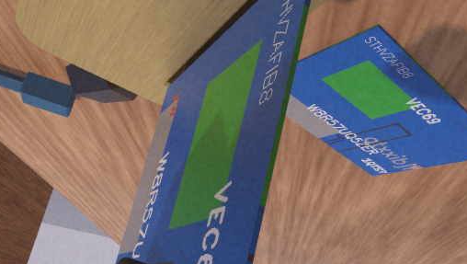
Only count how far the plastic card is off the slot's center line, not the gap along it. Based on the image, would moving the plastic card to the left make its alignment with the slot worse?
Yes
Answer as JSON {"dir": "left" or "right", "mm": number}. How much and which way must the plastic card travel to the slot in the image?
{"dir": "right", "mm": 0.6}
